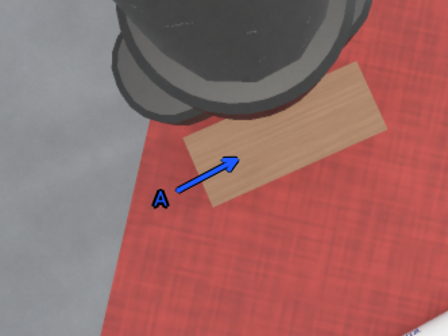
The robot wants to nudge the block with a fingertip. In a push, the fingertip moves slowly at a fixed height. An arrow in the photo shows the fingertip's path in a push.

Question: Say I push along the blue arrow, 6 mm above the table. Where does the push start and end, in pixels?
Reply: From (178, 190) to (235, 159)

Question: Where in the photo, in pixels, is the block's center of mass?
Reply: (284, 134)

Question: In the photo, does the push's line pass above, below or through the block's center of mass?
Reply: Through it

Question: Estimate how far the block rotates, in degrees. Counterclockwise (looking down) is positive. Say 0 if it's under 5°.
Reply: 0
